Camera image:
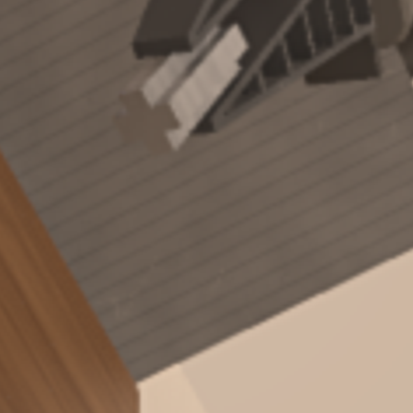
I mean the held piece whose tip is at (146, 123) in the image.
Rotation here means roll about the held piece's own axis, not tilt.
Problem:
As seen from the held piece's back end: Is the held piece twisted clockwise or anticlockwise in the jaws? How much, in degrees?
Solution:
13 degrees clockwise

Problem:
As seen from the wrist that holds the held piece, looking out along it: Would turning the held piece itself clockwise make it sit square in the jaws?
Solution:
No
